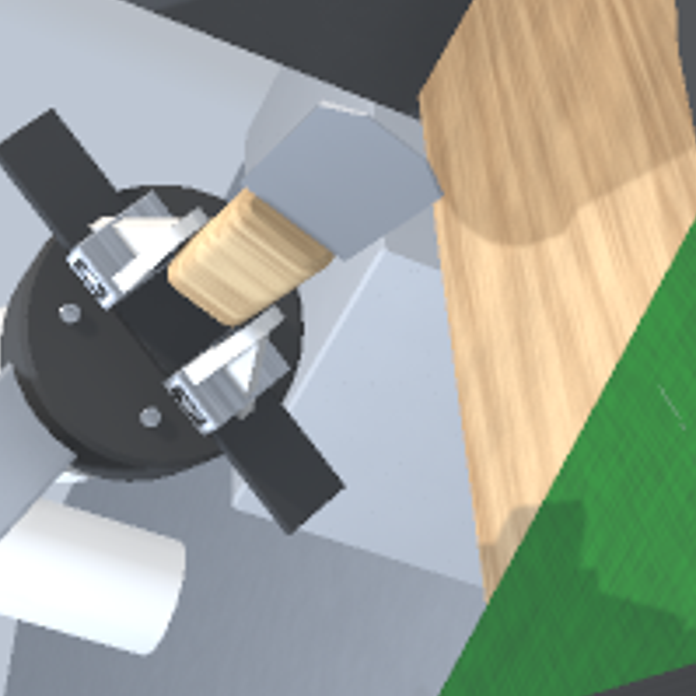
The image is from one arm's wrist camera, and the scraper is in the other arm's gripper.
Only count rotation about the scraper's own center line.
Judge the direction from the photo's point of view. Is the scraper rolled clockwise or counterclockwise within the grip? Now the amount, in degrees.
counterclockwise, 16°
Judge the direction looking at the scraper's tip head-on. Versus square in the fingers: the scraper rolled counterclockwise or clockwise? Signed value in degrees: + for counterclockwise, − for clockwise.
+16
